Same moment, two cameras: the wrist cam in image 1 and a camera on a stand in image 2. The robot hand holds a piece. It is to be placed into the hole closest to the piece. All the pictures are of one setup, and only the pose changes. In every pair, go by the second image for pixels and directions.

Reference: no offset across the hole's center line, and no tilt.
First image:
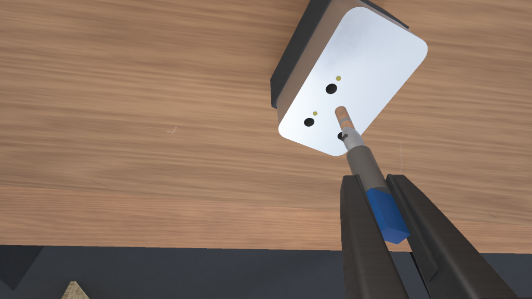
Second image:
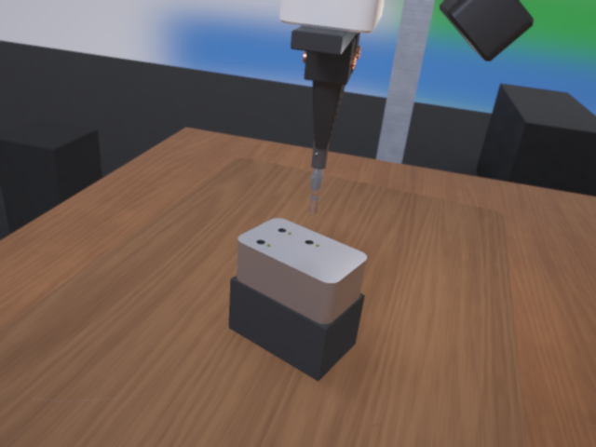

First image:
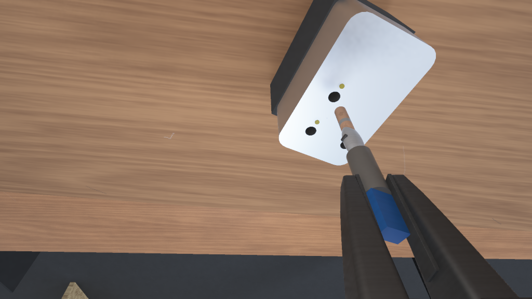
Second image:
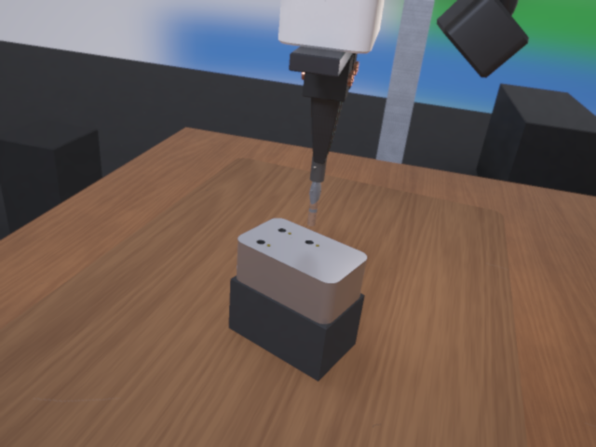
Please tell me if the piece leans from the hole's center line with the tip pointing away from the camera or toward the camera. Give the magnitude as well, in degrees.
Away, 0.2°

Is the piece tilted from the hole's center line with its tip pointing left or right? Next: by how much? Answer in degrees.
Left, 0.2°

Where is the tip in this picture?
(311, 224)

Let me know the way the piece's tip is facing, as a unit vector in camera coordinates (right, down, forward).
[-0.10, 0.88, 0.46]

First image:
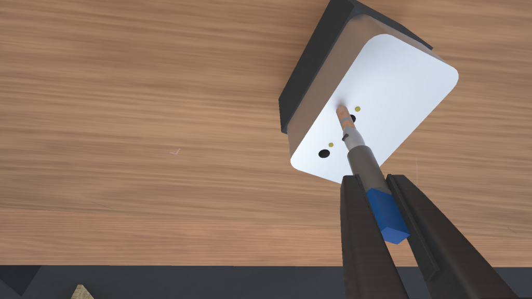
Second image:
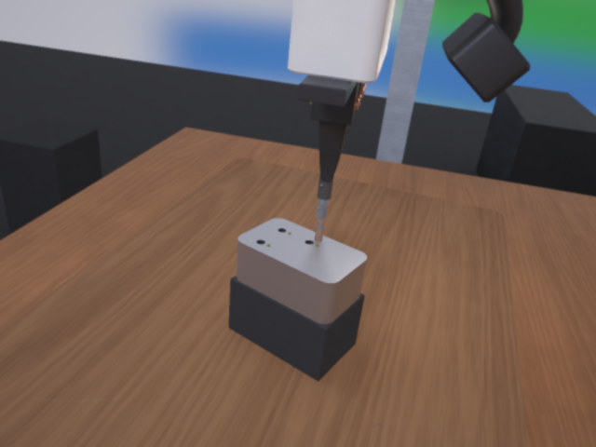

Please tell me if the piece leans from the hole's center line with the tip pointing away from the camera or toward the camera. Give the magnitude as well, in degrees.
Toward, 0.5°

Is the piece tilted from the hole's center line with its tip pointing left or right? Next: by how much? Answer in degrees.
0.0°

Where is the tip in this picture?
(318, 240)

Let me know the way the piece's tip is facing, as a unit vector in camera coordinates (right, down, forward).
[-0.10, 0.89, 0.45]
